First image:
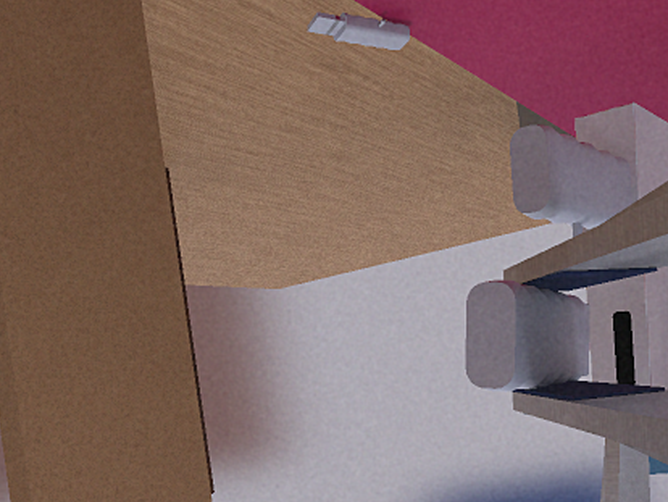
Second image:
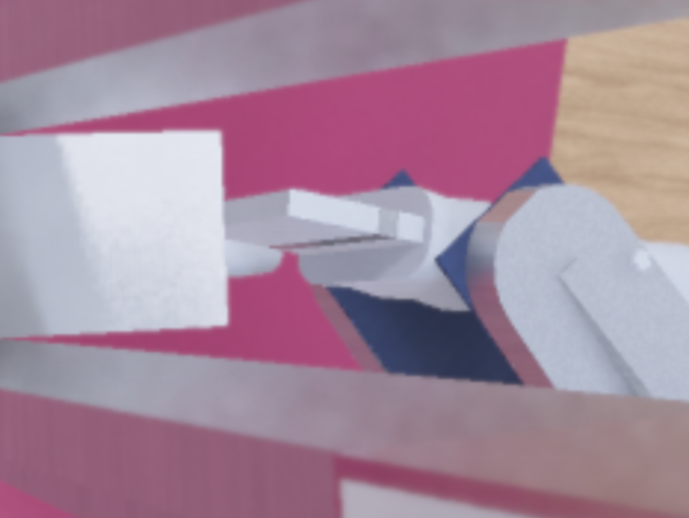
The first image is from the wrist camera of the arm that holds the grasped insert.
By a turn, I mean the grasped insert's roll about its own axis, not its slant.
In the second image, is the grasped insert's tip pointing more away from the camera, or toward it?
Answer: Toward
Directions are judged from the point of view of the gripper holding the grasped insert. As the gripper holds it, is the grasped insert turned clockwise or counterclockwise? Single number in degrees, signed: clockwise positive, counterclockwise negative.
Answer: 4
